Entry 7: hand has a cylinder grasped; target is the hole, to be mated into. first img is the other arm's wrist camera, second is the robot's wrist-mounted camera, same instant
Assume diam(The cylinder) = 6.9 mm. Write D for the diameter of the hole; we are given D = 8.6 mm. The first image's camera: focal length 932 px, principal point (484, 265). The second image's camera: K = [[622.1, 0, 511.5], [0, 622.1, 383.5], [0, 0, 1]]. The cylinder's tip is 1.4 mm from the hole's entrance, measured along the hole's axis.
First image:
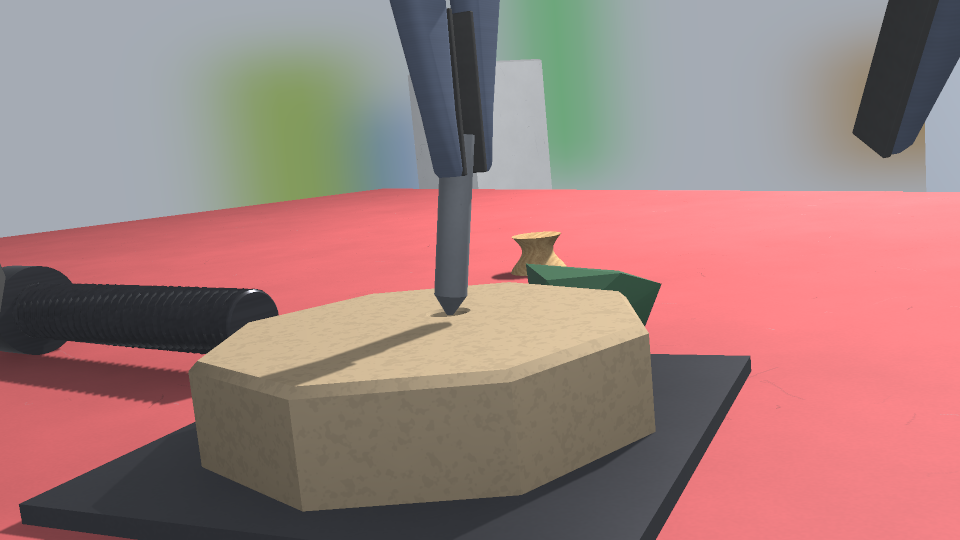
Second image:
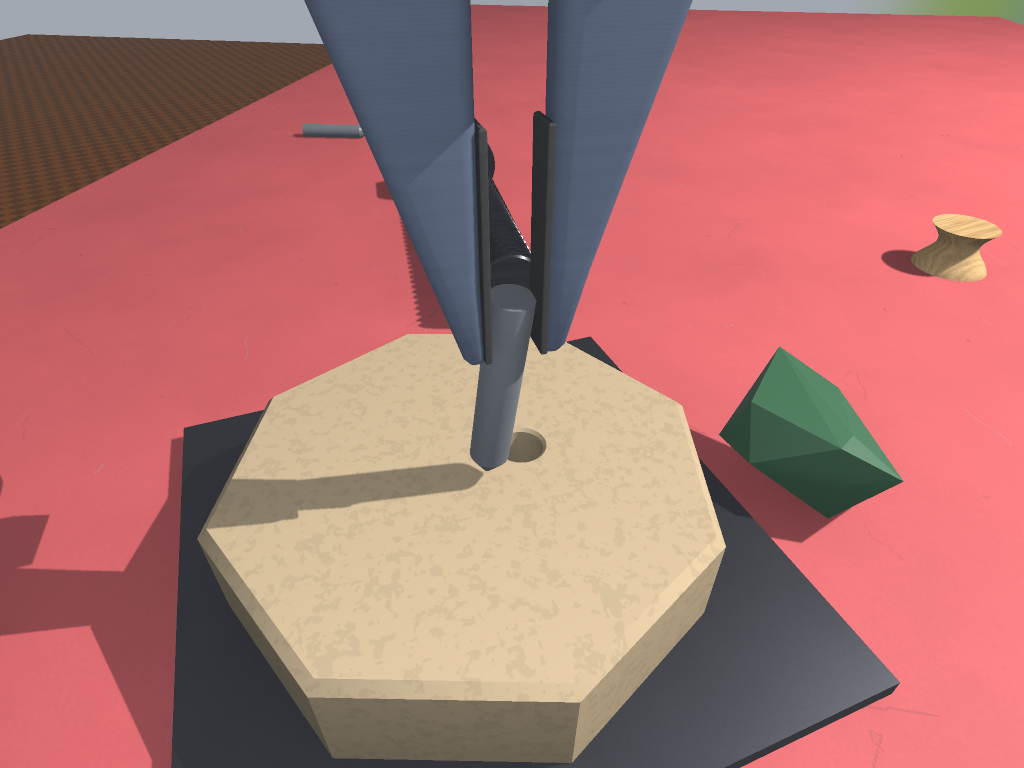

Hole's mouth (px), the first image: (448, 312)
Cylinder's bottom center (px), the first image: (449, 314)
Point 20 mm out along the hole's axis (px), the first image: (439, 221)
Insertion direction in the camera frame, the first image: [0.09, 0.98, 0.15]
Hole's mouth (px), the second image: (520, 444)
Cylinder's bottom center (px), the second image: (487, 468)
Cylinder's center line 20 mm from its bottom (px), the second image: (499, 387)
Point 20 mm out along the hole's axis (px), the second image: (521, 360)
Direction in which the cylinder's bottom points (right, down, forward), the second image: [-0.12, 0.74, 0.66]
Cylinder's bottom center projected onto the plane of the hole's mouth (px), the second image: (487, 473)
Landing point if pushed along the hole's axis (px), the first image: (450, 321)
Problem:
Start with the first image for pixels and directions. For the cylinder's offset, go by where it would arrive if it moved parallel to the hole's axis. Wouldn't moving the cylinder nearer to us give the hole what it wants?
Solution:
No
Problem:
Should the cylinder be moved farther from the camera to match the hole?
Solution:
Yes
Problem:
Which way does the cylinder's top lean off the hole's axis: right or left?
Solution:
Right
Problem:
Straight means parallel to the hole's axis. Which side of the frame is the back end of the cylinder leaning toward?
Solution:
Right
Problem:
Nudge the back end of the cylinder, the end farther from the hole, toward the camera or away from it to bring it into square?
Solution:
Toward the camera
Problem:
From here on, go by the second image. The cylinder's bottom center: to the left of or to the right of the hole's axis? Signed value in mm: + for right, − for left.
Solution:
-6.4
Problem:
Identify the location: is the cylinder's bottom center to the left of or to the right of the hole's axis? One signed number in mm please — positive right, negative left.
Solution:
-6.4
